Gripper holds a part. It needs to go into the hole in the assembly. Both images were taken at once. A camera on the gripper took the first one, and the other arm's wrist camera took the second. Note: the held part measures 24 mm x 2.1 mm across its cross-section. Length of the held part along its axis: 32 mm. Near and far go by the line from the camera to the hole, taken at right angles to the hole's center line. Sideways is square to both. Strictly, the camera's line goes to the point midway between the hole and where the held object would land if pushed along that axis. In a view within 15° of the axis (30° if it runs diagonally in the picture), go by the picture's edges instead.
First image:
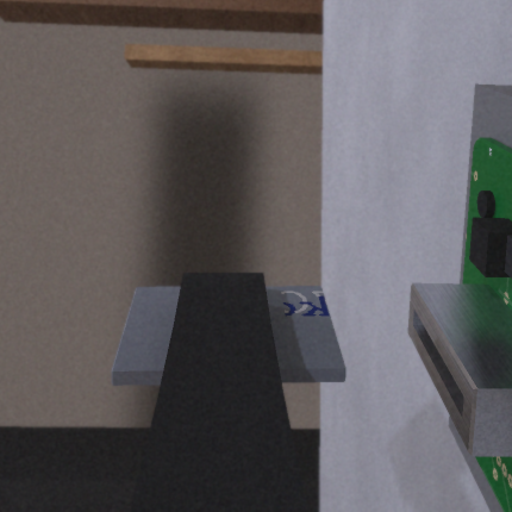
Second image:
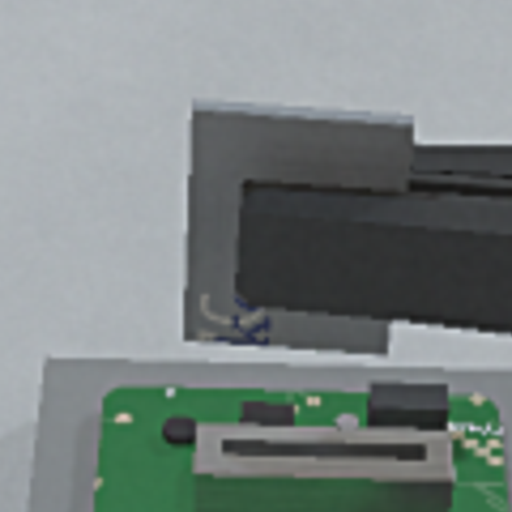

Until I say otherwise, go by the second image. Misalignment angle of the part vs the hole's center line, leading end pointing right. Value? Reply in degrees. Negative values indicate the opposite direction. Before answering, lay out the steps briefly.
Leading end at [285, 344]
30 mm back along its center line: [302, 127]
If it were straight, that would be at [296, 124]
The difference has a component of 6.1 px right
At about 9.26 px/mm, that's 6.1 / 9.26 = 0.7 mm
Its tail end leans asin(0.7 / 30) = 1° that way, so its leading end points left
Answer: -1
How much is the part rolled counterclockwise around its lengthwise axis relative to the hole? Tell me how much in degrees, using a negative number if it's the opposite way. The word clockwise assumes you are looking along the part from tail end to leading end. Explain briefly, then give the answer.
Across its leading end, its midline runs from [183, 336] to [387, 351]
Matched to the hole, that would run from [182, 339] to [387, 348]
So it's rolled about 3° clockwise
Answer: -3
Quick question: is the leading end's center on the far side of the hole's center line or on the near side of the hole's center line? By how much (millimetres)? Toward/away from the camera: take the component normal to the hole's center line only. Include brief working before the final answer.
The second image: leading end at [285, 344], hole at [324, 449]
The first image: leading end at [332, 328], hole at [435, 356]
Let g be the gap along the axis, d the offset away from the second image's camera, and s the offset to the right in the second image
s ≈ -5.3 mm
In the second image it looks 12.0 mm out along the axis: 0.76 g + 0.65 d + 0.01 s = 12.0
In the first image it looks 15.3 mm out along the axis: 0.96 g - 0.15 d - 0.24 s = 15.3
Solving: g = 14.8 mm, d = 1.2 mm
Answer: Far side, 1.2 mm
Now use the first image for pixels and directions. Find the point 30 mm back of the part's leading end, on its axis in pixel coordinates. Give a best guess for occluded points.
[138, 330]
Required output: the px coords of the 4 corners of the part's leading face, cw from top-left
[321, 285], [346, 368], [345, 382], [321, 297]
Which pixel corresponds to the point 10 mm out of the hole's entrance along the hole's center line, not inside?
[369, 355]
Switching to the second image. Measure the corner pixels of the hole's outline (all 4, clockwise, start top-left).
[221, 439], [426, 444], [427, 460], [221, 455]
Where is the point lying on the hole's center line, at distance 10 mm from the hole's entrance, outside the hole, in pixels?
[328, 385]
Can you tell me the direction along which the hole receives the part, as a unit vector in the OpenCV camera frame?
[-0.02, 0.72, 0.70]
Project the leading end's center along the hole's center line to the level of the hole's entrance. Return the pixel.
[280, 440]
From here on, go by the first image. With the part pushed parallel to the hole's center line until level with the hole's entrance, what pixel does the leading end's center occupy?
[426, 329]
